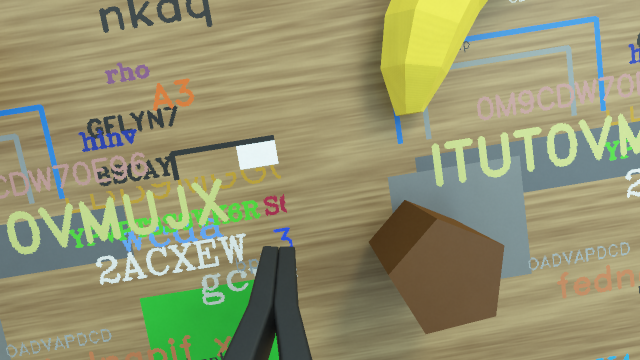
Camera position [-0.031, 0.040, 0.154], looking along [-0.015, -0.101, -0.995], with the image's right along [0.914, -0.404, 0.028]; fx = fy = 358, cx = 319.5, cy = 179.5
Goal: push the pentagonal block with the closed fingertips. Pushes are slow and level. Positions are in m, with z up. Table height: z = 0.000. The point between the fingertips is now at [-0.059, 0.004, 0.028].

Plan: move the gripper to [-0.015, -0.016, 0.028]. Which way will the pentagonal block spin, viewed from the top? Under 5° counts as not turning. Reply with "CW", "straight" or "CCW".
straight

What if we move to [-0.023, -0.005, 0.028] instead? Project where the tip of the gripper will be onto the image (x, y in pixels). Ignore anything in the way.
[379, 248]

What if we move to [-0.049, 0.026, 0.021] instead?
[280, 198]

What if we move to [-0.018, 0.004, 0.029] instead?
[383, 220]

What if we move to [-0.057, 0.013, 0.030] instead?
[273, 244]
